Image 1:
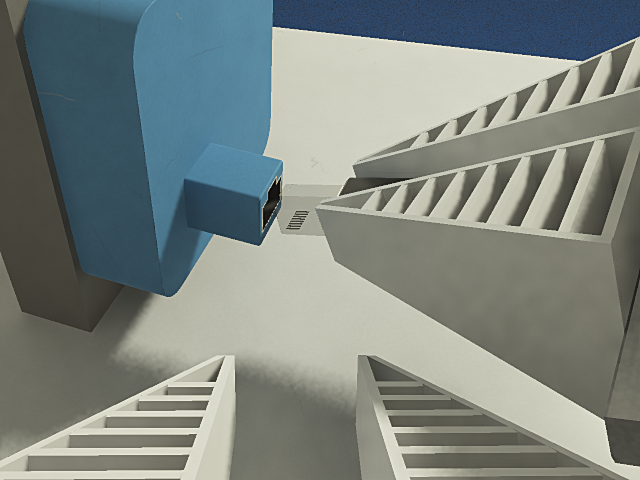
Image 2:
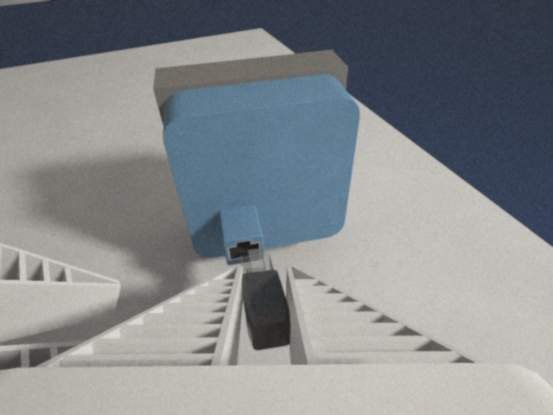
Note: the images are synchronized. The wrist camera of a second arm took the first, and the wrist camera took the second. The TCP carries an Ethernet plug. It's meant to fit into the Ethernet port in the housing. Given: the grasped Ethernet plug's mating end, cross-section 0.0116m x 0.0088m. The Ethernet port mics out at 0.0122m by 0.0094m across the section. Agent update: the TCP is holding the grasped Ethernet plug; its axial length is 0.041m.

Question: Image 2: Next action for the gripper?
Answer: Tilt the Ethernet plug's rear end 16 deg away from the camera, pivoting on its tip. Turn it 3 deg counterclockwise, as seen from its rear end. Move the Ethernet plug 3 mm left and 4 mm toward the camera. Then slide it straight in.
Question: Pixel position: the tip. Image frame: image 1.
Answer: (286, 208)
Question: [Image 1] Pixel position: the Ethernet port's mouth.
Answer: (271, 203)
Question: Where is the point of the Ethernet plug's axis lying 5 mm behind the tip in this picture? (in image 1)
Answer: (305, 209)
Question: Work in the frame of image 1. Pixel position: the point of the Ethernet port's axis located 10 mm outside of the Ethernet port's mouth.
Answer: (312, 213)
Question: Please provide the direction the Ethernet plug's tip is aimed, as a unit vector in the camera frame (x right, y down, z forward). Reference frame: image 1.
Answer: [-0.93, -0.05, 0.36]
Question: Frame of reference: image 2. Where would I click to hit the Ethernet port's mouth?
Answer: (244, 251)
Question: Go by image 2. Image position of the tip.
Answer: (255, 260)
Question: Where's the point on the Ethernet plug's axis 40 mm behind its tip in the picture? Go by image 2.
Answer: (271, 333)
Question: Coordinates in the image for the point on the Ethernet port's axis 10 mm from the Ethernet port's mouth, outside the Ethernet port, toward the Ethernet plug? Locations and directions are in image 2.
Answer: (248, 270)
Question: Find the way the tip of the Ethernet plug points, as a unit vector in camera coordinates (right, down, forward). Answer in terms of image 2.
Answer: [-0.18, -0.43, 0.89]
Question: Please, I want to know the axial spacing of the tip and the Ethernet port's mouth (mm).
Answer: 3 mm
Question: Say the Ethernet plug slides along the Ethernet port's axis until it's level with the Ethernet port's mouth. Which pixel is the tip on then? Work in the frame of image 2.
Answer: (254, 255)
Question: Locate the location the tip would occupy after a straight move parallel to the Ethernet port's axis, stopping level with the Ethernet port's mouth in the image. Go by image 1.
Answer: (276, 206)
